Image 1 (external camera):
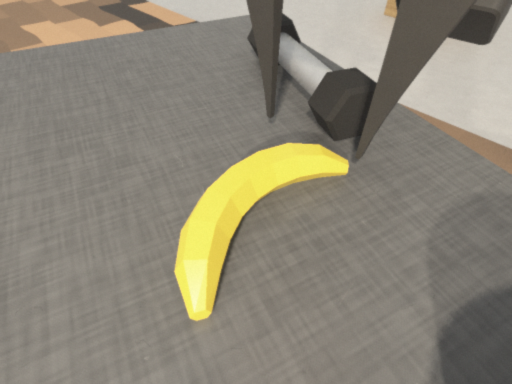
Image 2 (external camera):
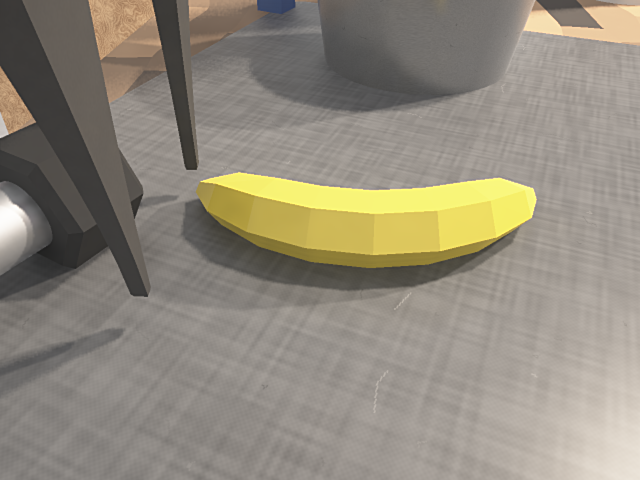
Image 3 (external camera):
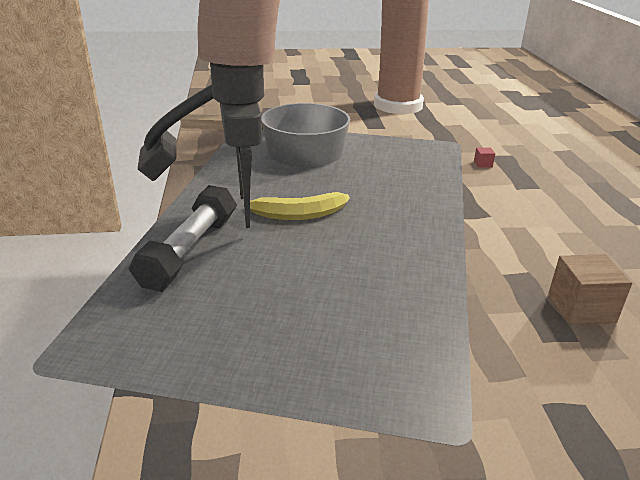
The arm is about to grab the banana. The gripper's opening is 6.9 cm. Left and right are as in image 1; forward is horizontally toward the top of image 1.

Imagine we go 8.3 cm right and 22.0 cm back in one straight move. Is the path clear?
No.
